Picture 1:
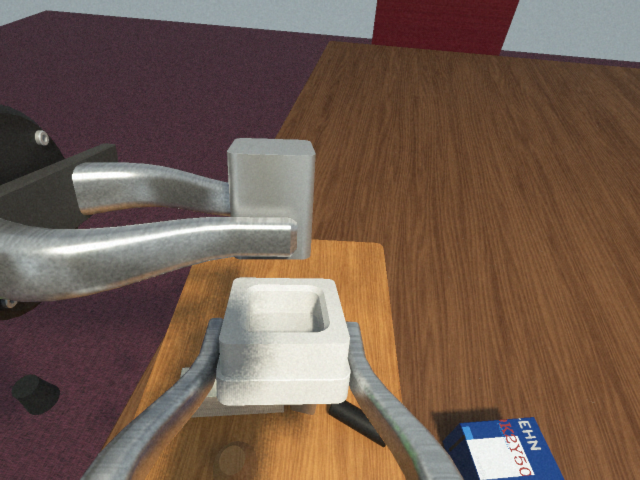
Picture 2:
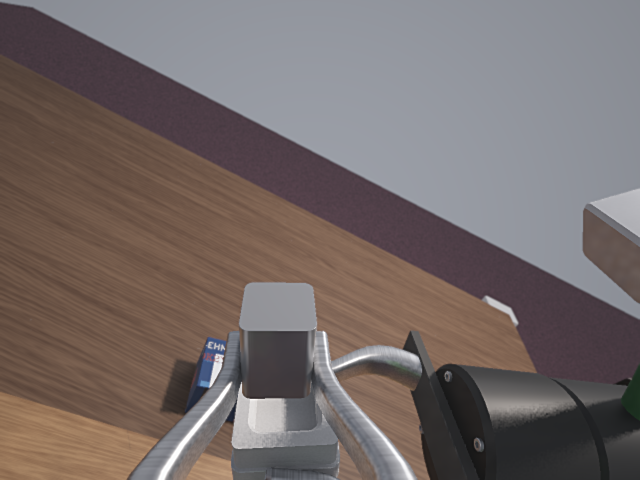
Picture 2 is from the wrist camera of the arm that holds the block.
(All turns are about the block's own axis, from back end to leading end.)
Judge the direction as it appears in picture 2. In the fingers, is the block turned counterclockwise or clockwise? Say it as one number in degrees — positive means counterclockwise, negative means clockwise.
0
